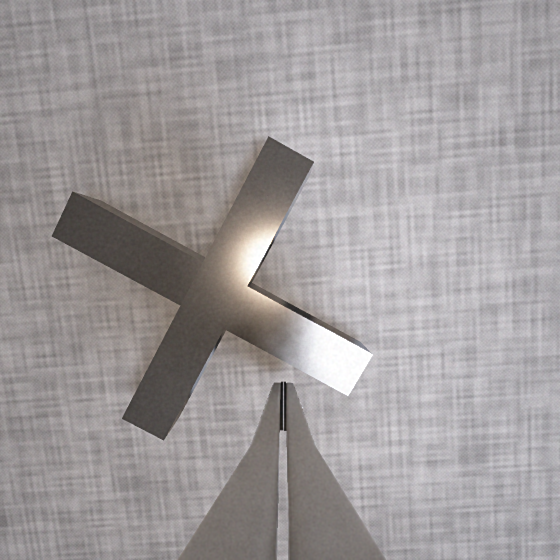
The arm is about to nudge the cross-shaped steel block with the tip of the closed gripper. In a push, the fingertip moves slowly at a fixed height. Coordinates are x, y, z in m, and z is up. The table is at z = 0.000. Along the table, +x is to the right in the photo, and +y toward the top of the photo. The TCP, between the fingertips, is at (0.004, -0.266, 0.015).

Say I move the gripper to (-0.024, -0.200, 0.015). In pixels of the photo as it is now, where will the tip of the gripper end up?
(230, 268)

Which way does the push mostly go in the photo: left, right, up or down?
up

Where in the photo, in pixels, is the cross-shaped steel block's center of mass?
(218, 293)

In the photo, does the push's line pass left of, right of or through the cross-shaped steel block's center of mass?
Right of it

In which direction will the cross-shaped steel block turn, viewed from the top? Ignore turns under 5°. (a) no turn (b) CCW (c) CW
b

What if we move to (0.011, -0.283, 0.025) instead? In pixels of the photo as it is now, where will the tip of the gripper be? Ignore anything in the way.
(297, 427)

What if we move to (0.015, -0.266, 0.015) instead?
(303, 386)

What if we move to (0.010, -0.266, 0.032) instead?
(295, 403)
